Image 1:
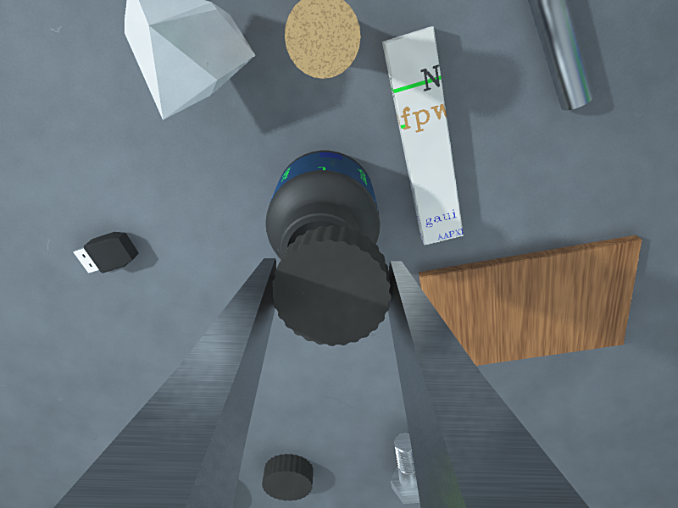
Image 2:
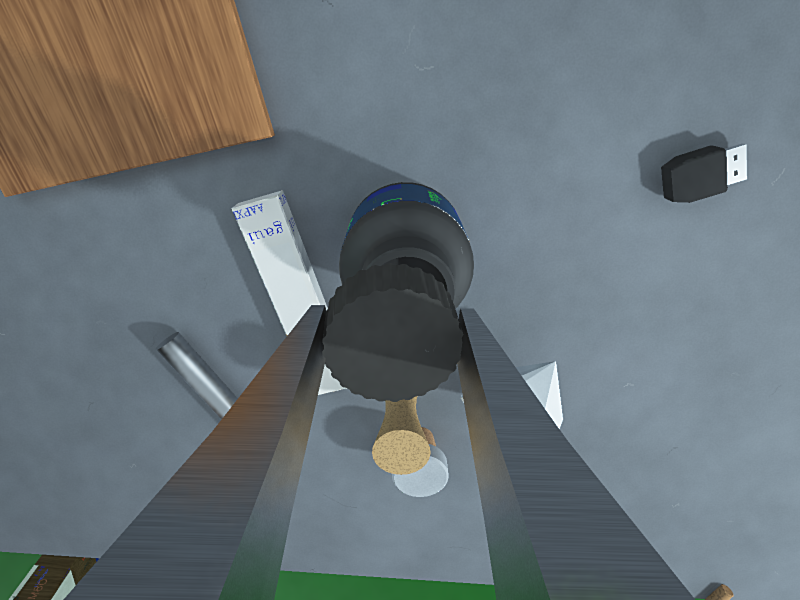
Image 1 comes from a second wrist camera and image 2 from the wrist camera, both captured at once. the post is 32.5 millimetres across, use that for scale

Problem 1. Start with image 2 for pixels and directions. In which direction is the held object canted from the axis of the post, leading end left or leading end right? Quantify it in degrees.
Left, 3.9°

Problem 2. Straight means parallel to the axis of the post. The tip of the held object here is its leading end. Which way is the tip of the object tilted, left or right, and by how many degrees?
Left, 3.9 degrees

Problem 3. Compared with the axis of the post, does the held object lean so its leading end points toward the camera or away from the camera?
Toward

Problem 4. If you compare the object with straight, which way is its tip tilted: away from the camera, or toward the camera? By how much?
Toward the camera, 6.3 degrees

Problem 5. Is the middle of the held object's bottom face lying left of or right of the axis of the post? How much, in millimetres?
Left, 5 mm

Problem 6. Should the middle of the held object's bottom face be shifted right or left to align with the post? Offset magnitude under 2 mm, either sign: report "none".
Right
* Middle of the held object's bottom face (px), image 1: (333, 277)
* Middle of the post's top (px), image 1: (320, 251)
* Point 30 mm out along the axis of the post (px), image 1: (317, 296)
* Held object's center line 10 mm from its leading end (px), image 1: (331, 290)
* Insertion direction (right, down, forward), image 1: [0.01, -0.48, 0.88]
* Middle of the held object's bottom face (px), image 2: (390, 321)
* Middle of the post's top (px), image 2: (407, 294)
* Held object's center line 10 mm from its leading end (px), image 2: (392, 341)
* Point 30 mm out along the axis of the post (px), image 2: (409, 340)
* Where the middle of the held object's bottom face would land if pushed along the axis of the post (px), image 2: (391, 294)
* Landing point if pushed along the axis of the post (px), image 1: (334, 251)

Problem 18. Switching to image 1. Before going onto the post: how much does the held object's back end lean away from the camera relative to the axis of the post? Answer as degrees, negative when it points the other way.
-6.0

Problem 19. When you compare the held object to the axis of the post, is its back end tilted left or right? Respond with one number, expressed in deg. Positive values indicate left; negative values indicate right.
4.3

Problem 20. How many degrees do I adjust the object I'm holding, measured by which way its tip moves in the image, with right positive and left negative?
-4.3°
